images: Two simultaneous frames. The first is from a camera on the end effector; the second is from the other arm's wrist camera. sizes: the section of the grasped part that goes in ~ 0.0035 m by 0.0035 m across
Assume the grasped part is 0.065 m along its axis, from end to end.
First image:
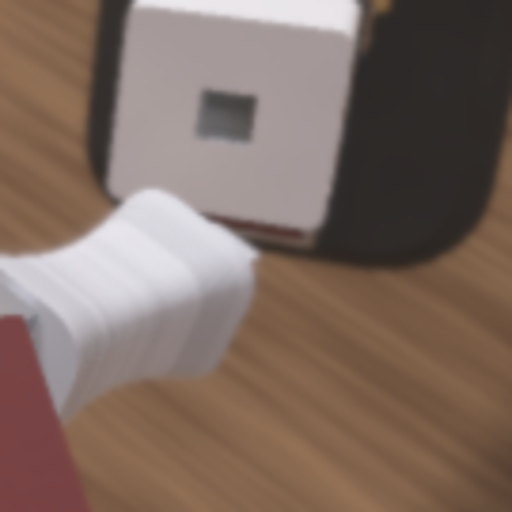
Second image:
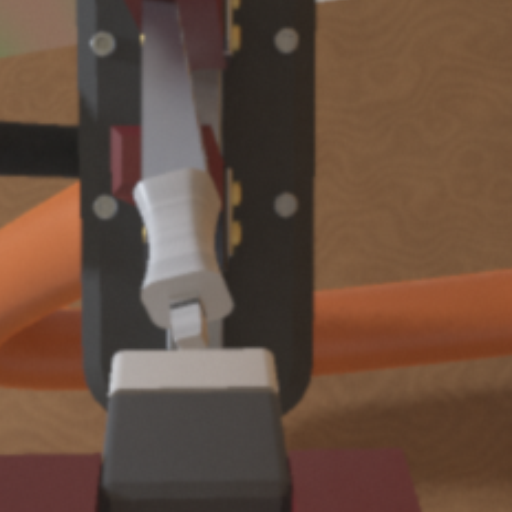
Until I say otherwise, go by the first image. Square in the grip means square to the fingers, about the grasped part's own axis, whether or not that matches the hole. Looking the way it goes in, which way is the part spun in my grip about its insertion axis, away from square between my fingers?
Clockwise

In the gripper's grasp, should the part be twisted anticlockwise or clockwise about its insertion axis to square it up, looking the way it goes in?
Anticlockwise

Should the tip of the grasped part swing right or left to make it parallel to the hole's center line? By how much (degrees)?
Left, 27°

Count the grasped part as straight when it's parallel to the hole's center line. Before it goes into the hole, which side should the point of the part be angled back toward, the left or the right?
It should be angled back toward the left.

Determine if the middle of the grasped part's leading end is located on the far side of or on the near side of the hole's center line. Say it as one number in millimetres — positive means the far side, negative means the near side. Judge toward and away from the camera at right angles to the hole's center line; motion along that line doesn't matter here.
-1

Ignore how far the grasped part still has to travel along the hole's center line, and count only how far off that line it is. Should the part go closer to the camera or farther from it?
Farther

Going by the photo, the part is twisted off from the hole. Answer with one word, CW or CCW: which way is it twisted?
CW

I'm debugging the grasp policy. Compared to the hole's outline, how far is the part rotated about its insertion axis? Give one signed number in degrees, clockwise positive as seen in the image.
16°

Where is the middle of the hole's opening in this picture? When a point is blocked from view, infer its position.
x=225, y=117

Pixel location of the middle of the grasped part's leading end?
x=231, y=258

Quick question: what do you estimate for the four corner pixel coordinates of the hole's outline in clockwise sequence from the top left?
x=200, y=88, x=258, y=96, x=250, y=147, x=194, y=139

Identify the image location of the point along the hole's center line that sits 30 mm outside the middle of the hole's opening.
x=161, y=297

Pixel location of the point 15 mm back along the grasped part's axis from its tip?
x=83, y=320

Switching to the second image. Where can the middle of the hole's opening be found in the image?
x=194, y=419

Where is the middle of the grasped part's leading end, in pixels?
x=191, y=343

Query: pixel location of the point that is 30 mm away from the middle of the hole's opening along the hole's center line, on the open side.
x=192, y=295

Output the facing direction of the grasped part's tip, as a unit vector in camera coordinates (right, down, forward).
[0.07, 0.83, -0.55]

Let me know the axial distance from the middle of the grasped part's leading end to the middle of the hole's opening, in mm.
23 mm

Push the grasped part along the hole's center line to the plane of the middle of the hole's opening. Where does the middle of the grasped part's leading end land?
x=192, y=447

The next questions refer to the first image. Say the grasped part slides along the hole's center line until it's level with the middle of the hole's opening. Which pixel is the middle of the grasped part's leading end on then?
x=272, y=122
